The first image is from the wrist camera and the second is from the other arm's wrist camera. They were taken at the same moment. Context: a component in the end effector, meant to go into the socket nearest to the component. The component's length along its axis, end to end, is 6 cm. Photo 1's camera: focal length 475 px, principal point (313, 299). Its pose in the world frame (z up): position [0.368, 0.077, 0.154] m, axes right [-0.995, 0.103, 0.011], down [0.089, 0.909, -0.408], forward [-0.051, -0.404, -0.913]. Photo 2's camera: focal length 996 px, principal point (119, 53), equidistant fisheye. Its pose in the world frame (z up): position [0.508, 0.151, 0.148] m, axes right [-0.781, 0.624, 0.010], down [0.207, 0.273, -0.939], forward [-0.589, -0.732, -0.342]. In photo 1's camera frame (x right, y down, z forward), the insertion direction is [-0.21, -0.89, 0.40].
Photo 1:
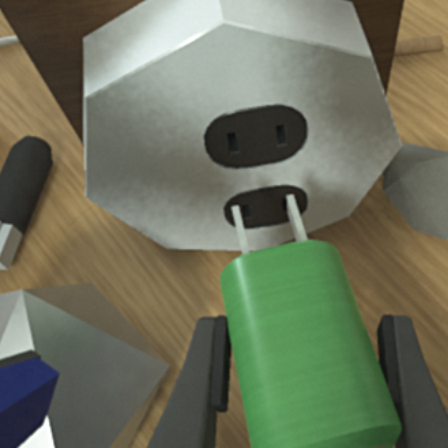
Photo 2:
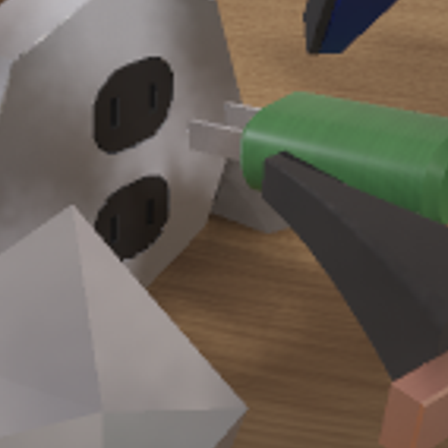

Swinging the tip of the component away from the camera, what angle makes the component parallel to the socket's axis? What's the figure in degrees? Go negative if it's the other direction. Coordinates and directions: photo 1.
-6.5
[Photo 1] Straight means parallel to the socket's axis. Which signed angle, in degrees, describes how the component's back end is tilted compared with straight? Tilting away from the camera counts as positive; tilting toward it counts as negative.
-6.5°
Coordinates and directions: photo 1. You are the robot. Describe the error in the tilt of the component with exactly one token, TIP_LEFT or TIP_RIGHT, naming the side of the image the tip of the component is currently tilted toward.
TIP_LEFT
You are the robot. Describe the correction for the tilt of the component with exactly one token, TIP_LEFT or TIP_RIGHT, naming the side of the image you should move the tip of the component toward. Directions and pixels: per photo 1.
TIP_RIGHT
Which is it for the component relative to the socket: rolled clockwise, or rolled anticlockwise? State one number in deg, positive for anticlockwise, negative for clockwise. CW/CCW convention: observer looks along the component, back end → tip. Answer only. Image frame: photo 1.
-0.2
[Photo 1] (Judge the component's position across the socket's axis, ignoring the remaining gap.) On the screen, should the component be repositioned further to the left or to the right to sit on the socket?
It should be repositioned further to the right.
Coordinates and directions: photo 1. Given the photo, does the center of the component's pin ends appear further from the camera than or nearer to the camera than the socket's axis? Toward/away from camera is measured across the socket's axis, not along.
Nearer
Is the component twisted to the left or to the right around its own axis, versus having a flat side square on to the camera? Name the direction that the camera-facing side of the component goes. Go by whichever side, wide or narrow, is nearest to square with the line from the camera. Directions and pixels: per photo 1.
Right
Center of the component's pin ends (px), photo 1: (263, 208)
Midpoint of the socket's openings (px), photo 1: (257, 139)
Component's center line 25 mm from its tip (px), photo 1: (287, 297)
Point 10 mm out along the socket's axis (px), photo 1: (263, 169)
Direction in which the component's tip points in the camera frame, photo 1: [-0.25, -0.83, 0.50]
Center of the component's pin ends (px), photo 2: (208, 124)
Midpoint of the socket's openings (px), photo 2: (134, 105)
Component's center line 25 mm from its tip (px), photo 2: (306, 146)
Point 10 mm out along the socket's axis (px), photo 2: (166, 117)
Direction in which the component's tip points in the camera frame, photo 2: [-0.73, -0.13, 0.67]
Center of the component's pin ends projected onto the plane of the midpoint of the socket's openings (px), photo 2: (128, 94)
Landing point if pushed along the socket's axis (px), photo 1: (247, 131)
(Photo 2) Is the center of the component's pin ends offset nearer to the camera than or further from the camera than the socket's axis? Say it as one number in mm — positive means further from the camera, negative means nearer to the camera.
-3.6
